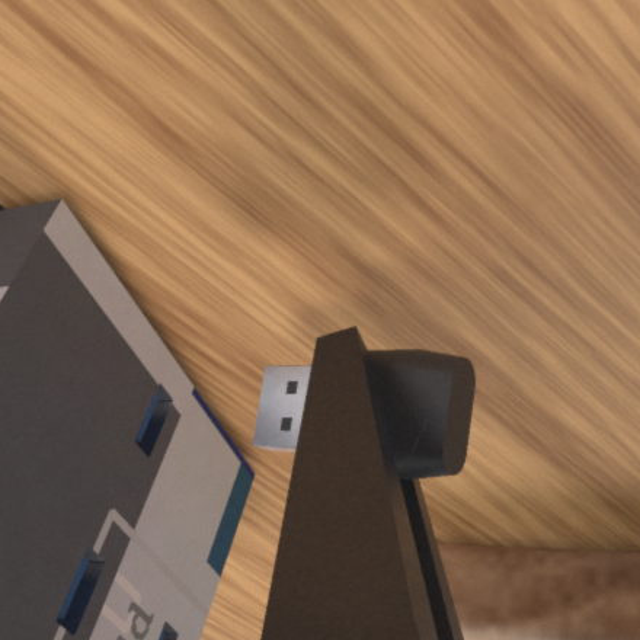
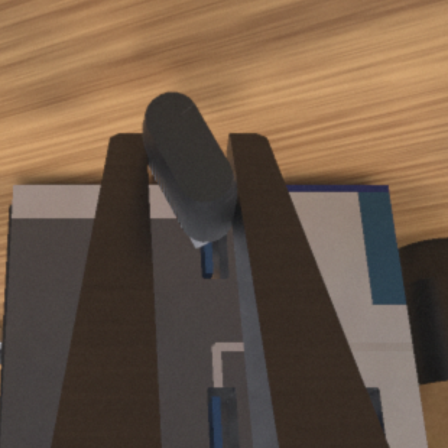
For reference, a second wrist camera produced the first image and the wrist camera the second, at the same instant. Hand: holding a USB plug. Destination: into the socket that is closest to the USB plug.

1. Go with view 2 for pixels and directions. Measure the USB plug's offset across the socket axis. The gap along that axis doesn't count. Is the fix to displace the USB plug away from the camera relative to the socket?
Yes
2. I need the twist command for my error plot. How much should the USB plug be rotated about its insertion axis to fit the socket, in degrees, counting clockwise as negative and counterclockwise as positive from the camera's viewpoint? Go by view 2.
-26°
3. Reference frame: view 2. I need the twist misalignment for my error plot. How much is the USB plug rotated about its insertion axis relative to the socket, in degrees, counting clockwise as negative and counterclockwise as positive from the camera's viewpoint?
26°
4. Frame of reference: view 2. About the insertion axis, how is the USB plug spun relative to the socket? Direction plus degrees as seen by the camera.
CCW 26°
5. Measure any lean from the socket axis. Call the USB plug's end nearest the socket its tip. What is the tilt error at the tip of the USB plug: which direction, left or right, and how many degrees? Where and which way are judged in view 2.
Right, 3°
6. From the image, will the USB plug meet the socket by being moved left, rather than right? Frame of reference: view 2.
No
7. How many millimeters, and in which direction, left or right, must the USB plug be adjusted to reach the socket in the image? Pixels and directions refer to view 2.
5.2 mm, right
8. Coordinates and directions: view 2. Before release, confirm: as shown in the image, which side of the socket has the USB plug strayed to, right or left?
Left
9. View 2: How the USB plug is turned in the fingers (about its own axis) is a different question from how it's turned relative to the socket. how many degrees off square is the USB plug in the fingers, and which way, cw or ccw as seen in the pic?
27° ccw
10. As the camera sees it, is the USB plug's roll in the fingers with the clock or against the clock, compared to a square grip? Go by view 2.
against the clock
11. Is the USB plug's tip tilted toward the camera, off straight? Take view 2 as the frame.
No.
